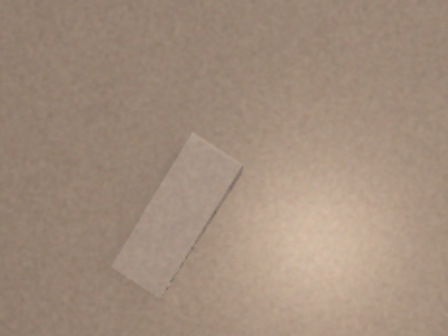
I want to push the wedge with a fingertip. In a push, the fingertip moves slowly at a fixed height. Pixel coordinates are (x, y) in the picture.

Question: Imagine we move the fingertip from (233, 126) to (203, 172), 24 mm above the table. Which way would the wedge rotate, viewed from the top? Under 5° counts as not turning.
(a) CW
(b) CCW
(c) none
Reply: c
